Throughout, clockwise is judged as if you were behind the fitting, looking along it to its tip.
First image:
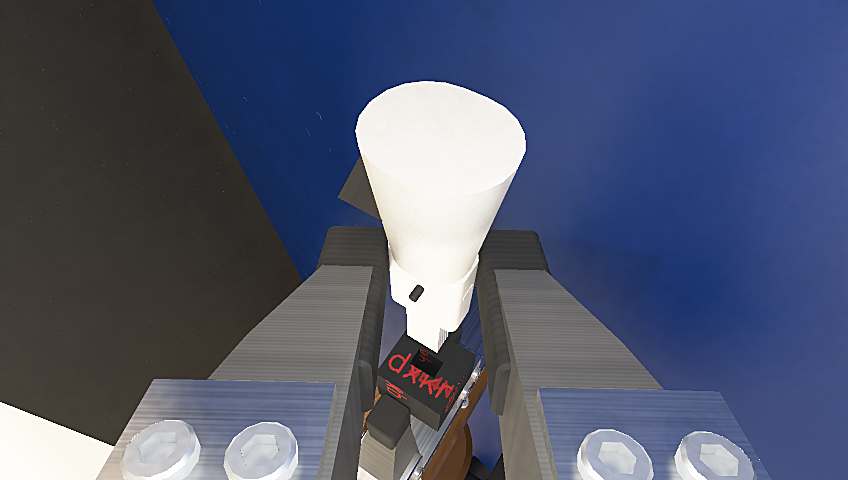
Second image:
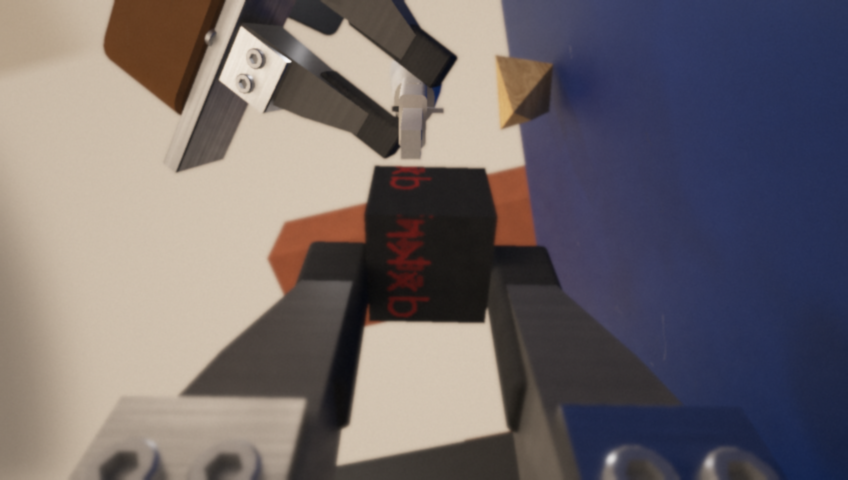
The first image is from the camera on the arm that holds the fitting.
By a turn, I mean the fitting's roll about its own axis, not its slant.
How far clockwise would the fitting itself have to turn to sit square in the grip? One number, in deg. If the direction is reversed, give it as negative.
-31
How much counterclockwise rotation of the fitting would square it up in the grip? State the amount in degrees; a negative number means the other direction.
31
